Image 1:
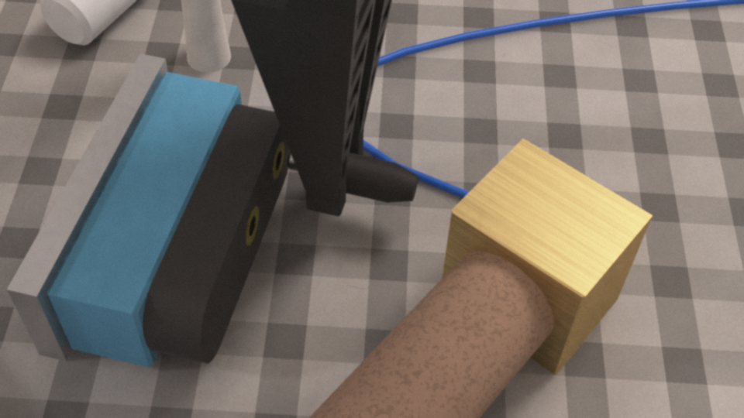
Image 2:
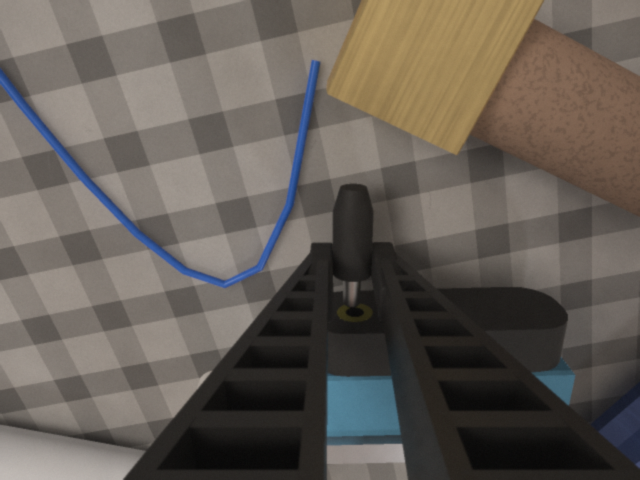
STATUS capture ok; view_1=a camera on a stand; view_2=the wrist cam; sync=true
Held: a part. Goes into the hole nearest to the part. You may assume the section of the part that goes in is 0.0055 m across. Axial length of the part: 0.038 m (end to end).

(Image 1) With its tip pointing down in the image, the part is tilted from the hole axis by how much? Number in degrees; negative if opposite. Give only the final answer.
-1

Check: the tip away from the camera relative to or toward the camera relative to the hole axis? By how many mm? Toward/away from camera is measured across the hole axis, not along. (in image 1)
away, 1 mm
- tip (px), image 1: (289,159)
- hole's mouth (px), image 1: (278,160)
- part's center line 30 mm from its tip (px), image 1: (388,182)
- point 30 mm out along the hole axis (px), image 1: (378,181)
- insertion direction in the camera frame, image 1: [-0.97, -0.21, 0.13]
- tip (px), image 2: (351,304)
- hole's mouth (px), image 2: (354,312)
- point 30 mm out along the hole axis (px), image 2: (354,222)
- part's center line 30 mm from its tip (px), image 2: (353,213)
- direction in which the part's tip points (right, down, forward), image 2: [0.00, 0.93, 0.37]
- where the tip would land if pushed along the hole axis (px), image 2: (351,312)
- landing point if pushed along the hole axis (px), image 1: (279,157)
